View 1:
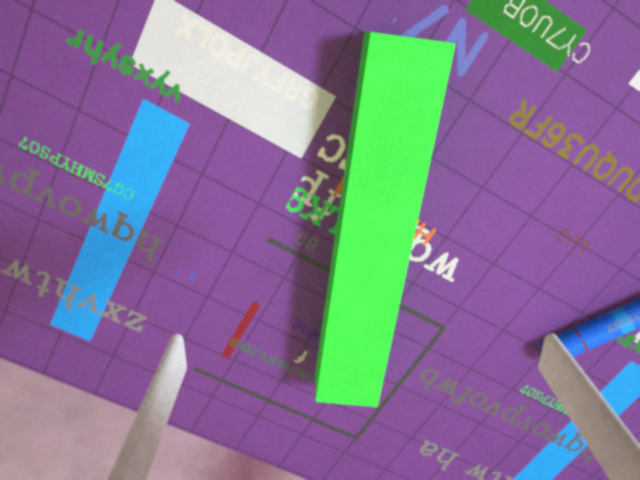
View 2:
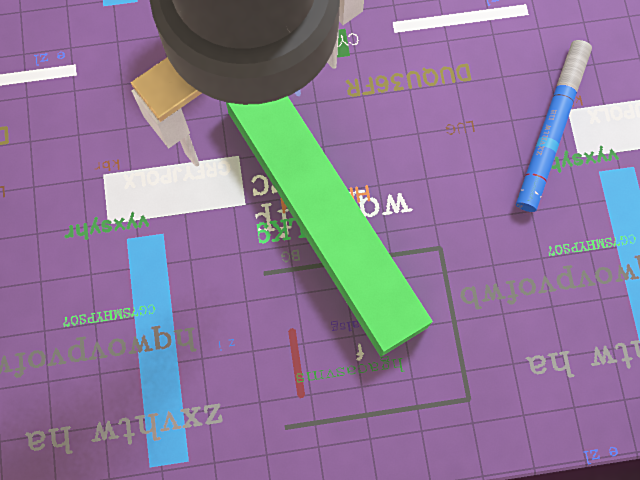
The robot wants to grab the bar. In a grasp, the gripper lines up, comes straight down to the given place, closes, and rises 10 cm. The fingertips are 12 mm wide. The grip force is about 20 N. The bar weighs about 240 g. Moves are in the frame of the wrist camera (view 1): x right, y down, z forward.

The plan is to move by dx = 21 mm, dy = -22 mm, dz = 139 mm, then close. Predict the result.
The fingers miss it, and close on air.

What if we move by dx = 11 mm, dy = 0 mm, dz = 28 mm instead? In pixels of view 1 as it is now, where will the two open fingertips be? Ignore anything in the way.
(244, 332) and (536, 331)

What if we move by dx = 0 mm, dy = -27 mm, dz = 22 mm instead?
(204, 246) and (509, 246)
